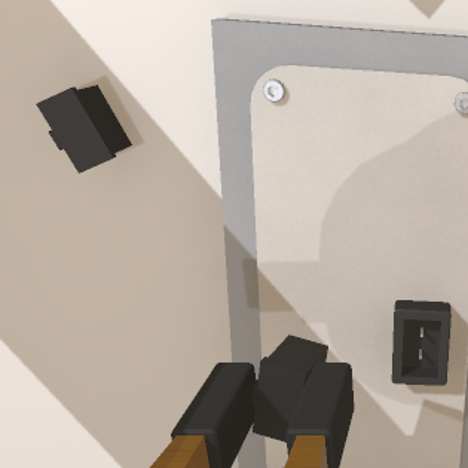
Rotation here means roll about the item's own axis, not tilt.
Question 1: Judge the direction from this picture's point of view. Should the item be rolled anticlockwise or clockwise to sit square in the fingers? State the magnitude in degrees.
13° anticlockwise
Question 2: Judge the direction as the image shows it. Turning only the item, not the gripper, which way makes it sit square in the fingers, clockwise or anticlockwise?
Anticlockwise
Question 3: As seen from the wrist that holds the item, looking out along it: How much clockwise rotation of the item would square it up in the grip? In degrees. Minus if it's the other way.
-13
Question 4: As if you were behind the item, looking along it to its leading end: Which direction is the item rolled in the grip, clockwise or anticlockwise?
Clockwise
